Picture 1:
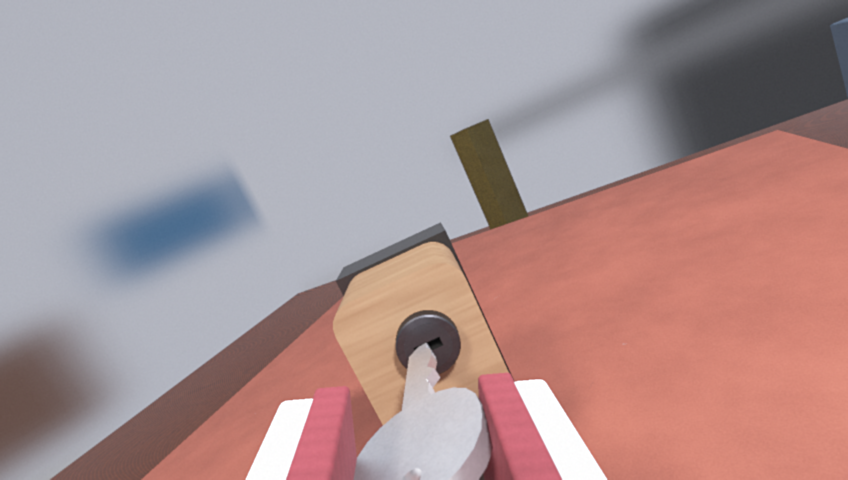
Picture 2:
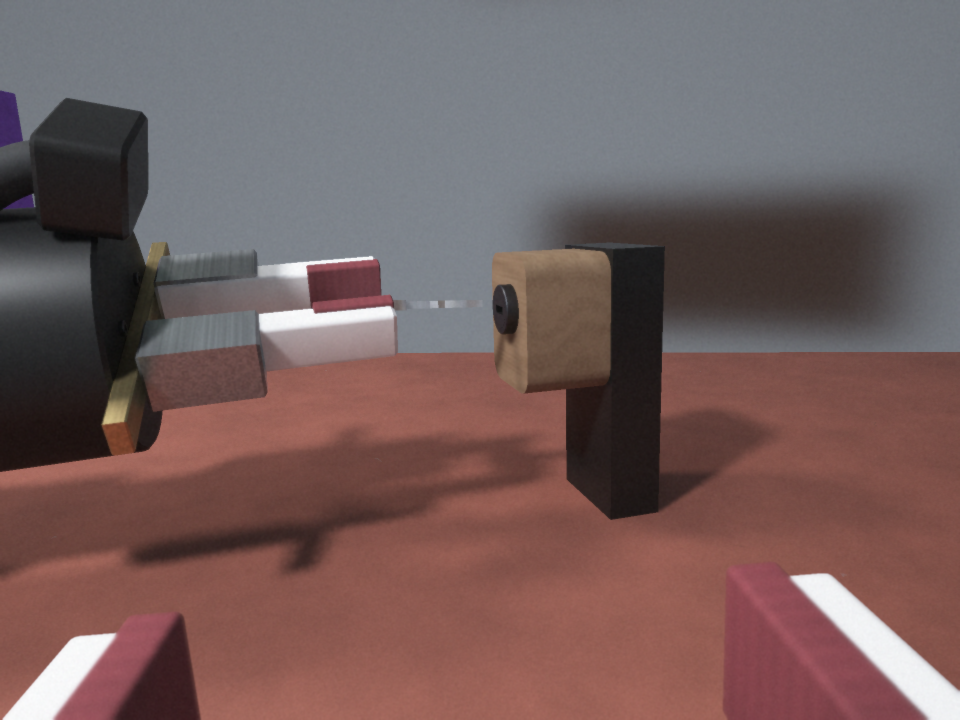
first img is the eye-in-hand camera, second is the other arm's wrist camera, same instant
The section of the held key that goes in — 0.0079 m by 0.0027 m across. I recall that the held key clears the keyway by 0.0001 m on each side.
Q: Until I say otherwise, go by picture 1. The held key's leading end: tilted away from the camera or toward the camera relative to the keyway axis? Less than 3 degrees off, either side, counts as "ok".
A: ok

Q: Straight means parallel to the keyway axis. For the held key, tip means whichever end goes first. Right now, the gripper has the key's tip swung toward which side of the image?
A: Right

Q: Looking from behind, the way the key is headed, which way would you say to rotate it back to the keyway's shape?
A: Clockwise.

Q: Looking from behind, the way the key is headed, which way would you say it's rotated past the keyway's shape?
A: Counterclockwise.

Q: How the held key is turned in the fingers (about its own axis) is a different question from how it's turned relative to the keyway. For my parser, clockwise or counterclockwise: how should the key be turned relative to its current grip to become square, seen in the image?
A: clockwise

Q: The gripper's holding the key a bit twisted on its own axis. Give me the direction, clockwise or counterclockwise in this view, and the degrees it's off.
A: Counterclockwise, 29°

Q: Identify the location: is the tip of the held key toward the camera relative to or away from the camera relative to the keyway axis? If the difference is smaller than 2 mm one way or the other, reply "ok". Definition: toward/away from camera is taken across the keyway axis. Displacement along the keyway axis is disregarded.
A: Toward
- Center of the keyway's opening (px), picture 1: (428, 346)
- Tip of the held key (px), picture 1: (425, 348)
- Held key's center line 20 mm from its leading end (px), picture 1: (422, 387)
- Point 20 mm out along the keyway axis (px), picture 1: (433, 382)
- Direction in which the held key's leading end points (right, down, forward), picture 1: [0.03, -0.17, 0.98]
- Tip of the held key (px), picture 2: (481, 303)
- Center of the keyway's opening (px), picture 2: (499, 309)
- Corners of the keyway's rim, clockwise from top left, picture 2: (496, 304), (502, 307), (502, 315), (496, 312)
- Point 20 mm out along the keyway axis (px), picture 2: (447, 313)
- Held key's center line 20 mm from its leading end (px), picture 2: (428, 304)
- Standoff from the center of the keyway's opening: 6.8 mm
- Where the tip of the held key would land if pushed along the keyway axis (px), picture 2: (499, 302)
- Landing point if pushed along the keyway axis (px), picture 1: (423, 338)

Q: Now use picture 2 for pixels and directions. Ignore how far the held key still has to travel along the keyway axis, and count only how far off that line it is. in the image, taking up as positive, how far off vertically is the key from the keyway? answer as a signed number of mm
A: +2.8 mm
